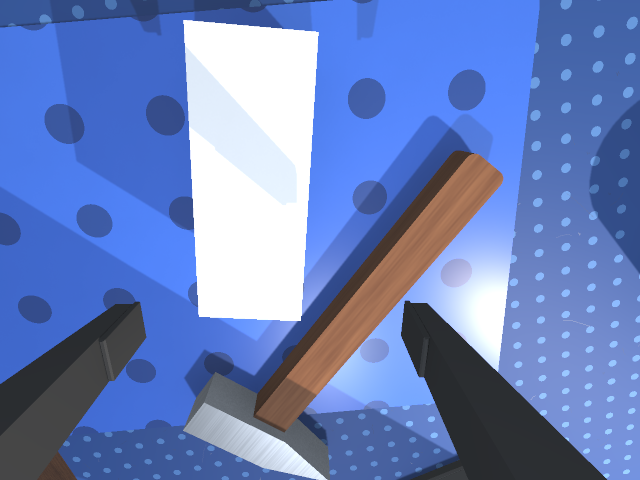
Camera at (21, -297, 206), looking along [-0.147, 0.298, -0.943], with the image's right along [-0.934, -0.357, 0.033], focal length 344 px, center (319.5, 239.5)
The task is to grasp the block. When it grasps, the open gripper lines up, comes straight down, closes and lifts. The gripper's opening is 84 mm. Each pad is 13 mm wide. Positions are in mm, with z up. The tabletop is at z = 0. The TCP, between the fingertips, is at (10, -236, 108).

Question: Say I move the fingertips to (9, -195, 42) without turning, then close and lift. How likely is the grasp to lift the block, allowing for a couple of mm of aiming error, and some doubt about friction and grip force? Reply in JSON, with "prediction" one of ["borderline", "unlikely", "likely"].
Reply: {"prediction": "unlikely"}

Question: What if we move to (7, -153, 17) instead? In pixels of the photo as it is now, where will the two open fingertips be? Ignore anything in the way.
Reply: (185, 347) and (315, 346)

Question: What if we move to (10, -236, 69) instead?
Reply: (184, 269) and (379, 269)

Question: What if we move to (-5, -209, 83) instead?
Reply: (192, 349) and (390, 348)

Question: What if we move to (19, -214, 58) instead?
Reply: (163, 292) and (339, 292)

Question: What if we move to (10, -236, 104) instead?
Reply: (149, 312) and (399, 311)

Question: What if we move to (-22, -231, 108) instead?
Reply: (235, 359) and (478, 356)

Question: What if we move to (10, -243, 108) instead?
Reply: (148, 301) and (411, 300)

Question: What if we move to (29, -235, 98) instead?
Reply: (99, 288) and (344, 288)
